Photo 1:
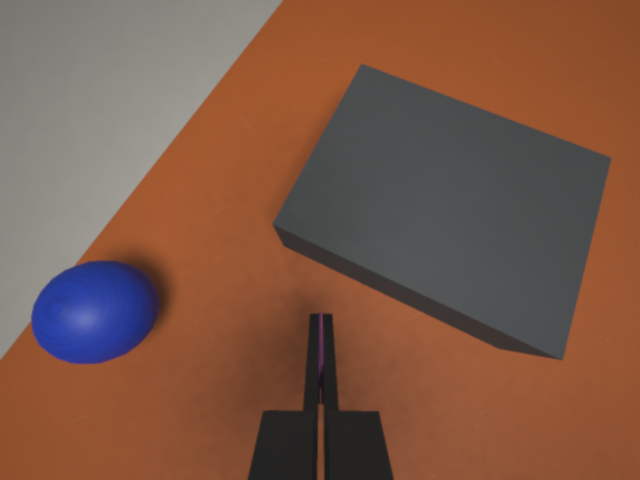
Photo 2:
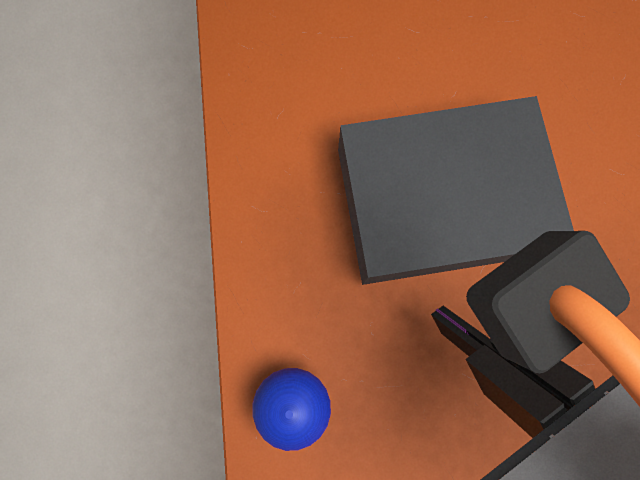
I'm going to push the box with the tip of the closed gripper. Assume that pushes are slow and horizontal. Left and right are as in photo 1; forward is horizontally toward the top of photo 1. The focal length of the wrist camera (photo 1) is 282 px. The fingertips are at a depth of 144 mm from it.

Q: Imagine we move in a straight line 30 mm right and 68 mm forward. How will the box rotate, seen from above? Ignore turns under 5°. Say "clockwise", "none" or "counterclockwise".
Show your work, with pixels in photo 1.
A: The push goes from [321, 329] to [373, 205].
In photo 1, it goes mostly up.
The center of mass is at [430, 206]. Projected to the push's height, it's at [442, 193].
The push's line passes left of the center of mass.
Pushing up, left of the center of mass, turns it clockwise.
Answer: clockwise

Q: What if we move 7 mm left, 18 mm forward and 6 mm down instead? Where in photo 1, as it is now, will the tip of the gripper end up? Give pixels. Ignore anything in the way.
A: [308, 293]

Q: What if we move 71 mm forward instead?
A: [321, 200]

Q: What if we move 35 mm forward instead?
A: [321, 261]

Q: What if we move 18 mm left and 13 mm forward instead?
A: [286, 303]

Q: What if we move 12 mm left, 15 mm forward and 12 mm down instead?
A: [299, 300]

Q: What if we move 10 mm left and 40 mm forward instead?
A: [303, 253]

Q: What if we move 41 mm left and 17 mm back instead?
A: [238, 365]
